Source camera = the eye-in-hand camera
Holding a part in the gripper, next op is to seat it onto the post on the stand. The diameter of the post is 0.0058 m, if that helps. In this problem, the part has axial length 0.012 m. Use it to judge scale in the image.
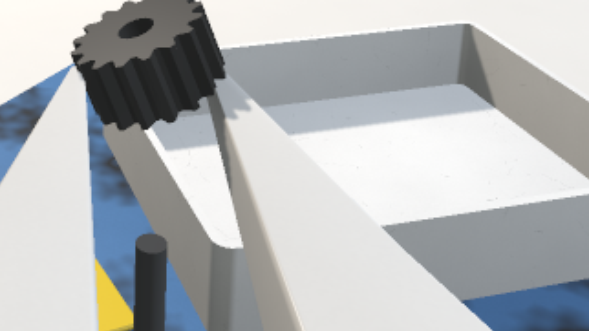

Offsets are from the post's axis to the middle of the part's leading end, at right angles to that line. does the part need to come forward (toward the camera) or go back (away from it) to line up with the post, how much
back, 5.6 mm

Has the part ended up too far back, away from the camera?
No

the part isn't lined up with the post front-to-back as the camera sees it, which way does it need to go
back, away from the camera

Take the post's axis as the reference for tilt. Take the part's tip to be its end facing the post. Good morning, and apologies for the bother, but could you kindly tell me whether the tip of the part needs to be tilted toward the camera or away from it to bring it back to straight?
Toward

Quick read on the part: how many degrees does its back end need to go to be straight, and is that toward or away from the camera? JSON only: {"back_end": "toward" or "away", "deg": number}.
{"back_end": "away", "deg": 3}

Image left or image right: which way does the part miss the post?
Image right

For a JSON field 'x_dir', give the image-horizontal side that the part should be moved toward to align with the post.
left

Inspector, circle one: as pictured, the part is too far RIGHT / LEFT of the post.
Right

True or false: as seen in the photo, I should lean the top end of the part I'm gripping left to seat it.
False
